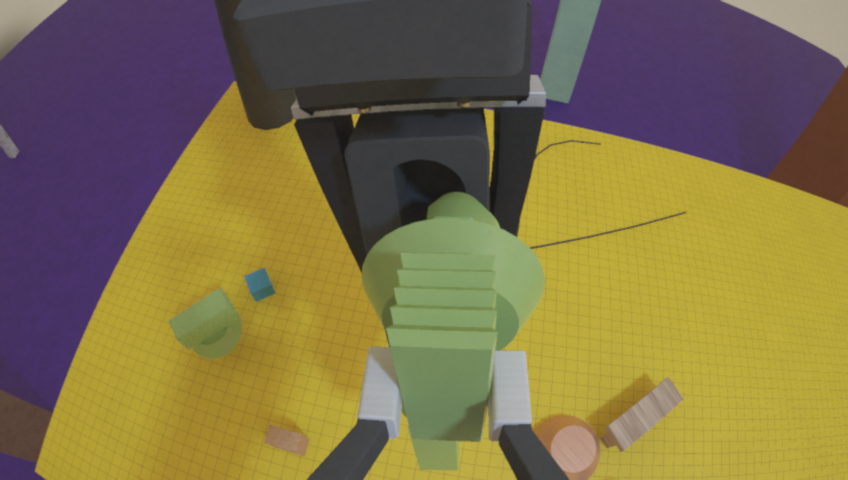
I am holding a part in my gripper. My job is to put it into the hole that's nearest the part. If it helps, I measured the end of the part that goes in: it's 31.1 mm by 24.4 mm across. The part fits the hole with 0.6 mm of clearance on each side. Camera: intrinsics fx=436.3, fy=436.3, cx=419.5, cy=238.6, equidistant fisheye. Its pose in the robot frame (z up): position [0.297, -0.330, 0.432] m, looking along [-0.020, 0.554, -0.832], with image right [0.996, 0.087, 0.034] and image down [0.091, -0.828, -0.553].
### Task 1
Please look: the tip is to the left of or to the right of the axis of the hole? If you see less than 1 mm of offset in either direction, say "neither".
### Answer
right

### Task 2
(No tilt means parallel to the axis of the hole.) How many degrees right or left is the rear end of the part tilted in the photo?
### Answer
2° left.

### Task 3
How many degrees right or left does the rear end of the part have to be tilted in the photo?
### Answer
2° right.

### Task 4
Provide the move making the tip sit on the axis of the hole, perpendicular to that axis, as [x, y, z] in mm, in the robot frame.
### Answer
[-13.2, 0.7, 3.5]

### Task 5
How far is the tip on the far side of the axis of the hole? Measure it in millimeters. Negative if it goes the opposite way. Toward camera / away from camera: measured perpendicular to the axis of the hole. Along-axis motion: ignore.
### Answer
4

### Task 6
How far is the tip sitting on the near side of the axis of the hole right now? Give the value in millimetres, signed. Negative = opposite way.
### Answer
-4

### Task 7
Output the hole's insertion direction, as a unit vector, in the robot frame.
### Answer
[-0.01, 0.97, -0.25]

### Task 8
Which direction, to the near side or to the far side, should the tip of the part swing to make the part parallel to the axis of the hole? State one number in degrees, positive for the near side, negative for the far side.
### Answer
-1

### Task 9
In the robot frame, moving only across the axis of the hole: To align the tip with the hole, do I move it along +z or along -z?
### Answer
+z

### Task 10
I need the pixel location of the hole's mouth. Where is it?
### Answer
[422, 196]

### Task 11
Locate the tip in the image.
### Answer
[457, 211]

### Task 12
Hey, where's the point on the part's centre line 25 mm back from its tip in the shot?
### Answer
[454, 260]

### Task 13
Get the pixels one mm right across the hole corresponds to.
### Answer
2.7

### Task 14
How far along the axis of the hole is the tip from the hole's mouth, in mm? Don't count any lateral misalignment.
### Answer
2 mm

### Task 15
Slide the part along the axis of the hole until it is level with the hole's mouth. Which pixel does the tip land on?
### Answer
[457, 207]
